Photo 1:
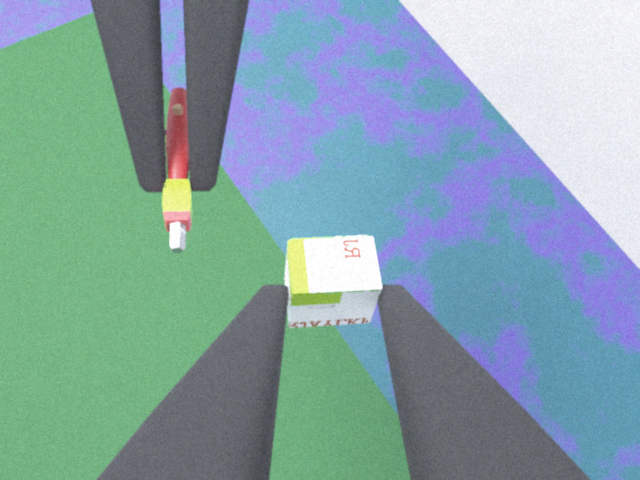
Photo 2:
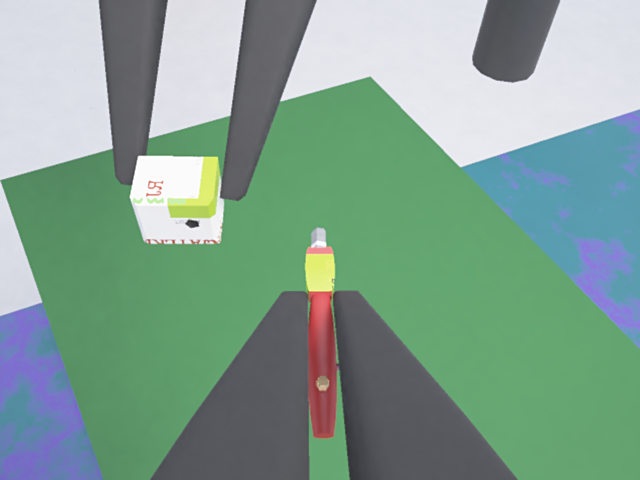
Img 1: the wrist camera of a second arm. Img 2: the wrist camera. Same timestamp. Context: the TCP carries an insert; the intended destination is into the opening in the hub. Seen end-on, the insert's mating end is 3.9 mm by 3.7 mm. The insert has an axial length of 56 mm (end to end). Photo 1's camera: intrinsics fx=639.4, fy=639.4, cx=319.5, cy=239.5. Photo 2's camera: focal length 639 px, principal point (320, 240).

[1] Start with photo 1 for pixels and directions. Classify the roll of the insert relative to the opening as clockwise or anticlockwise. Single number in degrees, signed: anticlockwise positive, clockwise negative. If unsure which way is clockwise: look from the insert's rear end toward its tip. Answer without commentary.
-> +1
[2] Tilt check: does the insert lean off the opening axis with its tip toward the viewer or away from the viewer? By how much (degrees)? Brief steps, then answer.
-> Tip at (177, 250)
50 mm back along its center line: (179, 105)
If it were straight, that would be at (179, 105)
The difference has a component of 0.0 px toward the viewer
At about 2.42 px/mm, that's 0.0 / 2.42 = 0.0 mm
Its rear end leans asin(0.0 / 50) = 0° that way
Answer: 0 degrees
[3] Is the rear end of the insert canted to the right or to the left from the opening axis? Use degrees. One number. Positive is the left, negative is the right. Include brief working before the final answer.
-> Tip at (177, 250)
50 mm back along its center line: (179, 105)
If it were straight, that would be at (179, 105)
The difference has a component of 0.0 px to the left
At about 3.44 px/mm, that's 0.0 / 3.44 = 0.0 mm
Its rear end leans asin(0.0 / 50) = 0° that way
Answer: 0
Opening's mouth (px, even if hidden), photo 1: (310, 253)
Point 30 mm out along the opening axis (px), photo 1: (300, 163)
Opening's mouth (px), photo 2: (192, 223)
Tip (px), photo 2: (318, 230)
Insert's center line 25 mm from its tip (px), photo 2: (320, 312)
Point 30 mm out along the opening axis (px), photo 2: (180, 321)
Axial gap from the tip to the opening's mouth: 2.5 mm
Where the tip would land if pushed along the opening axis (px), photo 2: (318, 223)
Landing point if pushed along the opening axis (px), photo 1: (177, 258)
